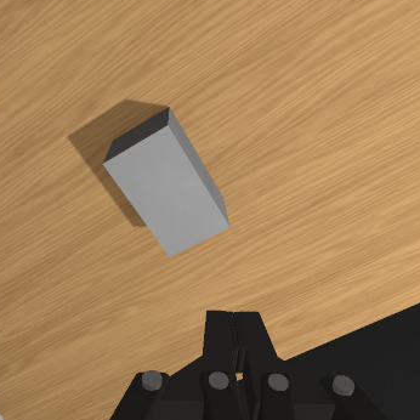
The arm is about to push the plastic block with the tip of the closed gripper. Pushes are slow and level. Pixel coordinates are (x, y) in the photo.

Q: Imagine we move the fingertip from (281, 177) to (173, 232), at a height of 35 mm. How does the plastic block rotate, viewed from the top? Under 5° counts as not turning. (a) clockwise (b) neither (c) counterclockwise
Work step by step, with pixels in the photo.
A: In the photo, it goes mostly left.
The center of mass is at (169, 182). Projected to the push's height, it's at (169, 189).
The push's line passes below the center of mass.
Pushing left, below the center of mass, turns it clockwise.
Answer: a
